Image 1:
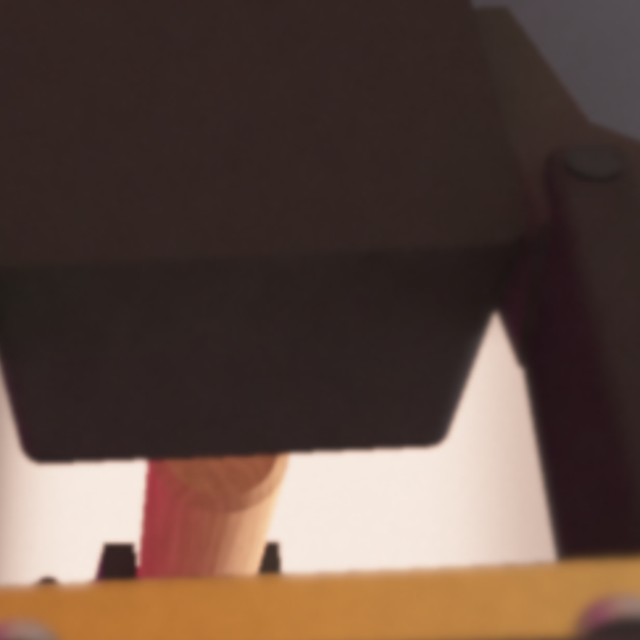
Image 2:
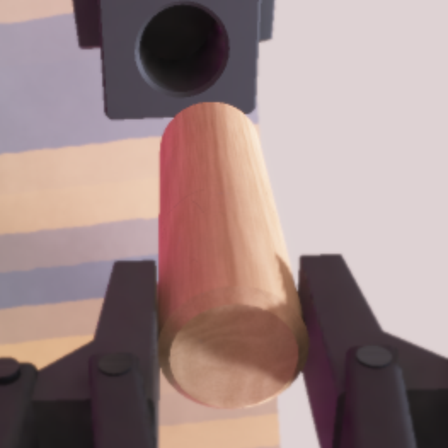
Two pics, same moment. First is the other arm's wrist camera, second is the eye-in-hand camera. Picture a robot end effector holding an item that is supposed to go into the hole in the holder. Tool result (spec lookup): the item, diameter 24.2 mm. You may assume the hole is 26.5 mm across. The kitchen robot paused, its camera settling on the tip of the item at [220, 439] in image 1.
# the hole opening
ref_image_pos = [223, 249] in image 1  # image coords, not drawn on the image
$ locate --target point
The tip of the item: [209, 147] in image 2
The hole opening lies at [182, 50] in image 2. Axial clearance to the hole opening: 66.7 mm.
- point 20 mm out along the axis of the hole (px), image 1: [220, 326]
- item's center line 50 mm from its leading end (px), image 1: [199, 546]
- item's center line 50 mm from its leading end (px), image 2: [220, 245]
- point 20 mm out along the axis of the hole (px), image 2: [188, 71]
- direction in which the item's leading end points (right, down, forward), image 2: [0.01, -0.57, 0.82]
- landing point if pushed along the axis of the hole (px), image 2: [185, 65]
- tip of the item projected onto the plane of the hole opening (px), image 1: [228, 219]
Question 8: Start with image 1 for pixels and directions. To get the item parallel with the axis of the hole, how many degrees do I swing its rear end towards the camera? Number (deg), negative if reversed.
-1
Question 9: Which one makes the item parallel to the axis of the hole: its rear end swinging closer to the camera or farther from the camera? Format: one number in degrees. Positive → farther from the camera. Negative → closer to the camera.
+1
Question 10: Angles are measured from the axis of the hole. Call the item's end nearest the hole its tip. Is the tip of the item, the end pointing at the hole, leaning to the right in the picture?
Yes
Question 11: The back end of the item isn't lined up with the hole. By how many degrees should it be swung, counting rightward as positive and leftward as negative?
+4°
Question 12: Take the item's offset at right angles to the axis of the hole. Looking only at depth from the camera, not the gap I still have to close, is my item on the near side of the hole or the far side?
It's on the far side.
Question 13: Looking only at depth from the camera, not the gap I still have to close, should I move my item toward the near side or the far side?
Toward the near side.
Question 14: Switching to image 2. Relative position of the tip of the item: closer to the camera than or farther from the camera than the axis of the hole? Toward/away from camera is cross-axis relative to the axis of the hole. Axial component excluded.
farther
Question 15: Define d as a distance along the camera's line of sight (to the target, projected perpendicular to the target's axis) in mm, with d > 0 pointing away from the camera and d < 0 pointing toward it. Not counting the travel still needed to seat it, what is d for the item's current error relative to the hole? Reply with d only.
4.4
